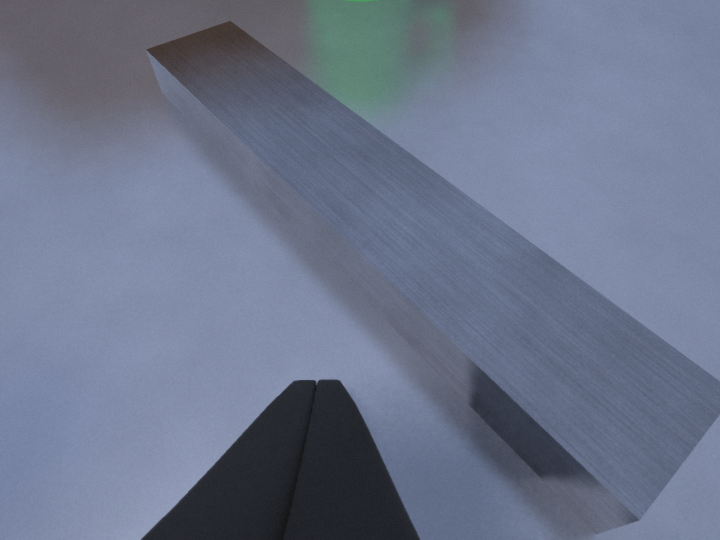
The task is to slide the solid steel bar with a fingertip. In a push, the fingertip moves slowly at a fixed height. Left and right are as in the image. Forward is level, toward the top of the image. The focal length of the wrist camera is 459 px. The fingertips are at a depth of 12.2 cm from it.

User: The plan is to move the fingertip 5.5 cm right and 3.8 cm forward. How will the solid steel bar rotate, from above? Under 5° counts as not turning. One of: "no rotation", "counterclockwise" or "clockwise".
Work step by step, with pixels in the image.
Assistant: The push goes from (317, 387) to (498, 271).
In the image, it goes mostly right.
The center of mass is at (352, 192). Projected to the push's height, it's at (352, 186).
The push's line passes below the center of mass.
Pushing right, below the center of mass, turns it counterclockwise.
Answer: counterclockwise

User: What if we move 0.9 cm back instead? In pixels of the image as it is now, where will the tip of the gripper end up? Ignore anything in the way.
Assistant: (315, 420)

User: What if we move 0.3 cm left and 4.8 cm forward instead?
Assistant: (315, 246)
